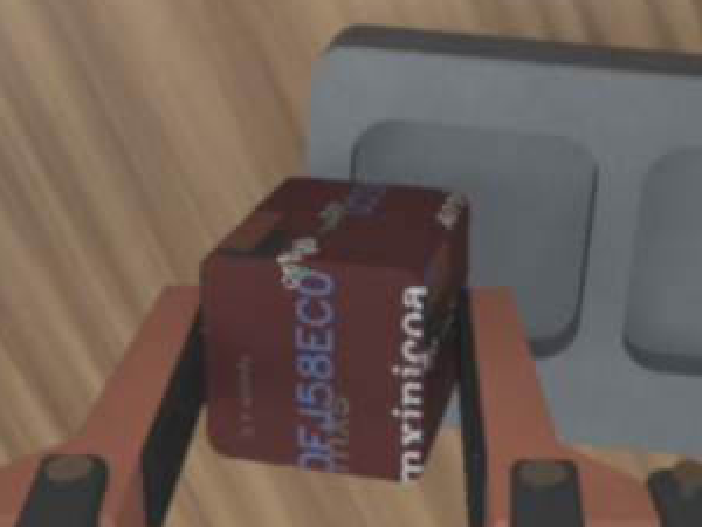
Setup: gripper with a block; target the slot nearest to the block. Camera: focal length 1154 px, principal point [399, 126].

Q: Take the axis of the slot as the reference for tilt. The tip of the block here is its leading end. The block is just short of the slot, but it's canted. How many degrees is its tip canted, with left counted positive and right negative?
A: -8.0°
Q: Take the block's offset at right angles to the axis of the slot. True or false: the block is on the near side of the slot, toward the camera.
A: False
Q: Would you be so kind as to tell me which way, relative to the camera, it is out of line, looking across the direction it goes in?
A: Away from the camera
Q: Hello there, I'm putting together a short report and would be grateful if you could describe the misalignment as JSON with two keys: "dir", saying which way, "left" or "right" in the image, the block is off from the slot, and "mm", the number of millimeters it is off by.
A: {"dir": "left", "mm": 13.4}
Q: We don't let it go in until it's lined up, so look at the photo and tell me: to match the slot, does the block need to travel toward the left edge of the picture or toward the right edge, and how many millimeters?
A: Toward the right edge, 13.4 mm
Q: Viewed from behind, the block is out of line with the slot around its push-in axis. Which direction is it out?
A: Counterclockwise
